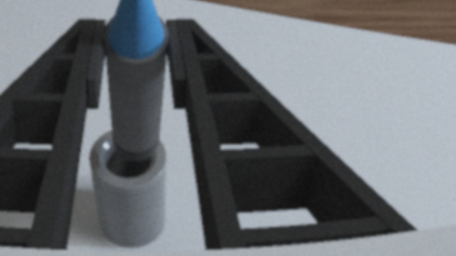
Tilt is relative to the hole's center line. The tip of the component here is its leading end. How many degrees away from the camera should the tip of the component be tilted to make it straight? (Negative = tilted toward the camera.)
-15°
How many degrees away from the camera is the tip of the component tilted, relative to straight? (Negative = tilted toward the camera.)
15°
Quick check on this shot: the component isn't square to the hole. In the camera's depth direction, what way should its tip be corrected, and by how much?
Toward the camera, 15°
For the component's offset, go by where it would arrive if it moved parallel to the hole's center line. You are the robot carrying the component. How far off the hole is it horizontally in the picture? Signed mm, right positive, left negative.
+2.9 mm
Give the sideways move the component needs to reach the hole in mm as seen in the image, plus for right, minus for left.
-2.9 mm
